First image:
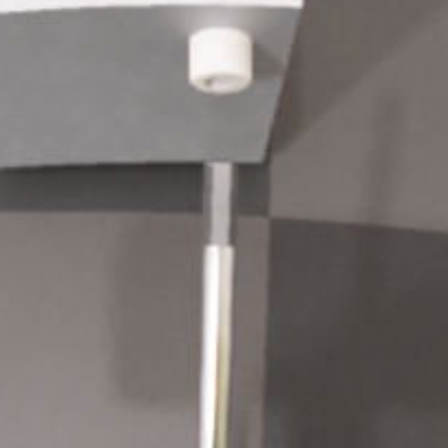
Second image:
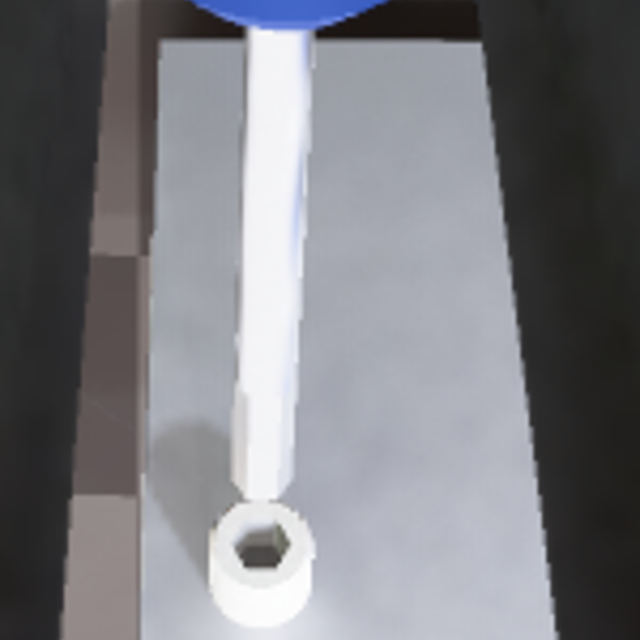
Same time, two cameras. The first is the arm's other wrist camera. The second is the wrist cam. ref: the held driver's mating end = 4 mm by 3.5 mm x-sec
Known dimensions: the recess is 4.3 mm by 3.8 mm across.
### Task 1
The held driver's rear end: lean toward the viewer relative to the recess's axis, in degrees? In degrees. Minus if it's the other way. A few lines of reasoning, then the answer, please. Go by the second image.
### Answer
If it were straight, the held driver would be seen about 26° from end-on
It's seen about 41° from end-on
Its rear end leans 41 - 26 = 15° away from the viewer, so its tip points toward the viewer
Final answer: -15

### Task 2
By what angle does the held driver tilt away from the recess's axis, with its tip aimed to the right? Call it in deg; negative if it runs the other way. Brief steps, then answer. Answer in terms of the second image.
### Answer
Tip at [261, 481]
30 mm back along its center line: [275, 139]
If it were straight, that would be at [263, 244]
The difference has a component of 10.3 px to the right
At about 17.22 px/mm, that's 10.3 / 17.22 = 0.6 mm
Its rear end leans asin(0.6 / 30) = 1° that way, so its tip points to the left
Final answer: -1

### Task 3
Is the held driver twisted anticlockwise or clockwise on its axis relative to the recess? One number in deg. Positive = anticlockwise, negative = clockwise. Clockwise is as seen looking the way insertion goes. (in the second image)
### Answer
0

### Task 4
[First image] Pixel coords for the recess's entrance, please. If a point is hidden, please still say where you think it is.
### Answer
[220, 82]

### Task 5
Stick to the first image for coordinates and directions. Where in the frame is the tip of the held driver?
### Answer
[221, 163]

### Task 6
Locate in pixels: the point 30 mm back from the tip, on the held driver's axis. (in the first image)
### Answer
[214, 409]

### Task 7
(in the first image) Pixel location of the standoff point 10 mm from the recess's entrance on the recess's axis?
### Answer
[221, 158]

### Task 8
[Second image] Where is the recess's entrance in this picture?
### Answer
[260, 543]

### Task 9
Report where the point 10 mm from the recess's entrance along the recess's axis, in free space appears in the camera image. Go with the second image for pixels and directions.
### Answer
[261, 479]

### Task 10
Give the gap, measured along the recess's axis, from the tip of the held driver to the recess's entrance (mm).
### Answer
10.8 mm

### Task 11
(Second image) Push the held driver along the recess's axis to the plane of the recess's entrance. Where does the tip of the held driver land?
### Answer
[260, 550]

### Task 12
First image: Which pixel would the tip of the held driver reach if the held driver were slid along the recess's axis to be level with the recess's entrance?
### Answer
[221, 81]

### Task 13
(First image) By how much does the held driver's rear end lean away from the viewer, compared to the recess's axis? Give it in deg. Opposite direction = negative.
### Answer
15
